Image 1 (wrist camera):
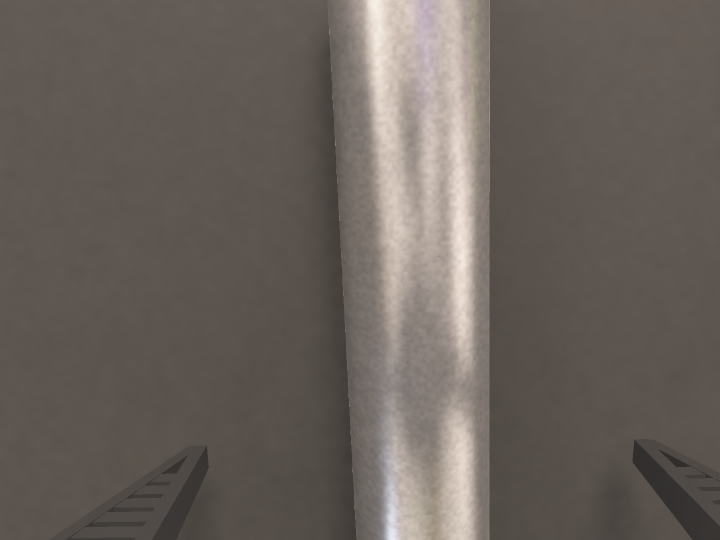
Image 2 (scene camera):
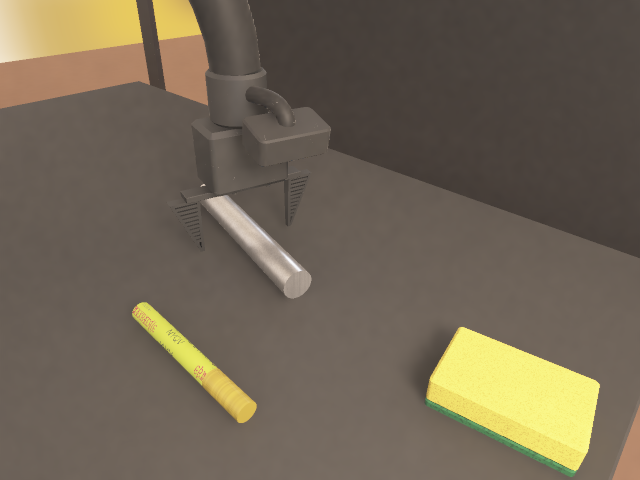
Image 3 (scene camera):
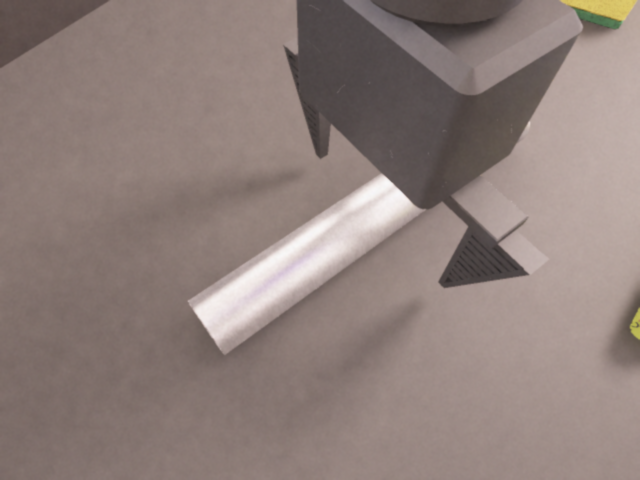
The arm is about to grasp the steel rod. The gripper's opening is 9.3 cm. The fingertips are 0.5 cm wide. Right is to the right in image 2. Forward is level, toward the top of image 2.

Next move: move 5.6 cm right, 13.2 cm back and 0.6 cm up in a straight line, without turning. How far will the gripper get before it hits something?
All the way
